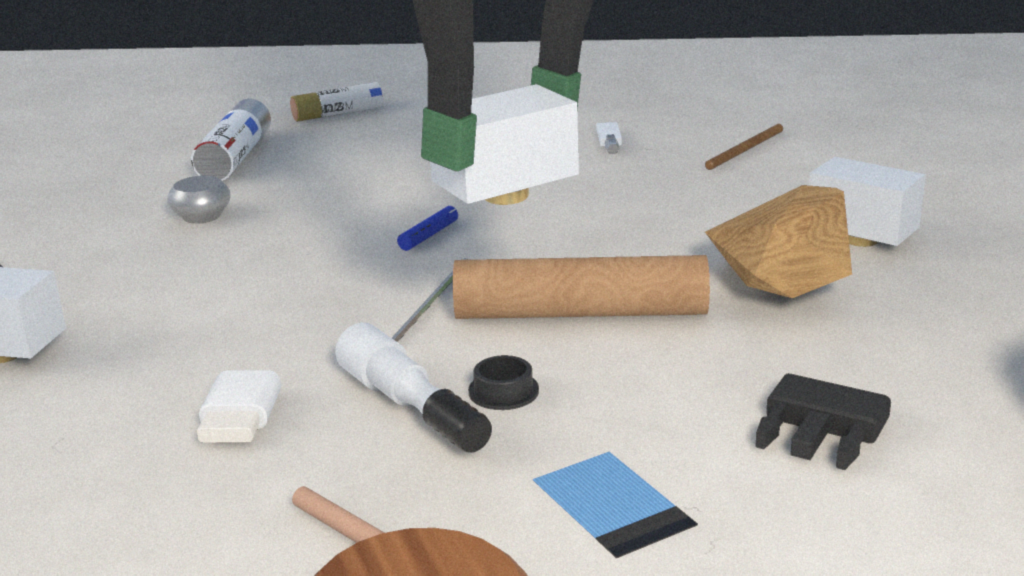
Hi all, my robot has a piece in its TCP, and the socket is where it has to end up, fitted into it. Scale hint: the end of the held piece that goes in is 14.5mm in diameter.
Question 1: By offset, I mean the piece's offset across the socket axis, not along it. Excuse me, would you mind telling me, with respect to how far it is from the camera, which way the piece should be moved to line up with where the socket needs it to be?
Nearer the camera

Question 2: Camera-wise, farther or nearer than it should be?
Farther

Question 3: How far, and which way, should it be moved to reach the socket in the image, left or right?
3.3 mm left

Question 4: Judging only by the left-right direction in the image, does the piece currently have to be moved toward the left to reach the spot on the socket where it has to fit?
Yes
